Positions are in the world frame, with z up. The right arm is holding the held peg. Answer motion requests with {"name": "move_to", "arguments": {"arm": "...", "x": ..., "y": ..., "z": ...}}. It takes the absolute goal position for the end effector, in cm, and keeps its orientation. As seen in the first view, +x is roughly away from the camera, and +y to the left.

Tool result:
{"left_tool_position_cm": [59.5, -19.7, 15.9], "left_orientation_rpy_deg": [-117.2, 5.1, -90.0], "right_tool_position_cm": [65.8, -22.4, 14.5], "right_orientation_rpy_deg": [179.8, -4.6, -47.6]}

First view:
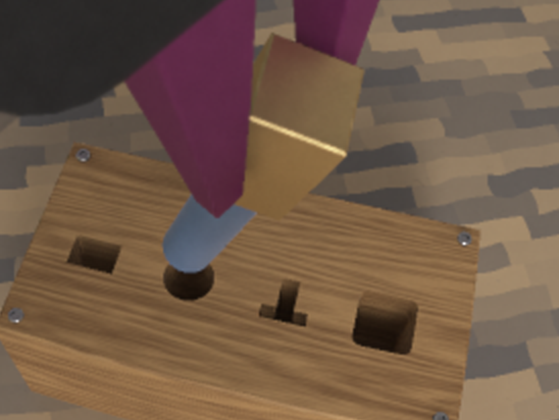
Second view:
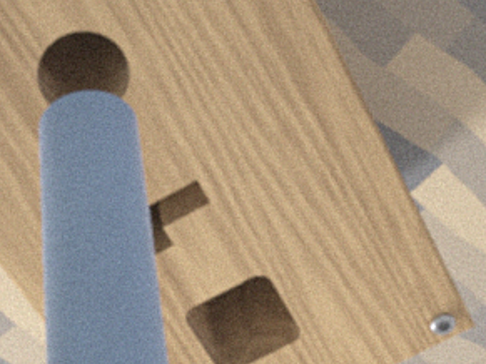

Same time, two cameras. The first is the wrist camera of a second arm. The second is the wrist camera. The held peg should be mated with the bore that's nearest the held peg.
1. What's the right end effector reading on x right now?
65.8

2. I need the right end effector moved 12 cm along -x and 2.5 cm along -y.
{"name": "move_to", "arguments": {"arm": "right", "x": 53.8, "y": -24.9, "z": 14.5}}

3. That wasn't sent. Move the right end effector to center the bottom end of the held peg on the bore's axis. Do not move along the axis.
{"name": "move_to", "arguments": {"arm": "right", "x": 65.8, "y": -22.4, "z": 14.5}}
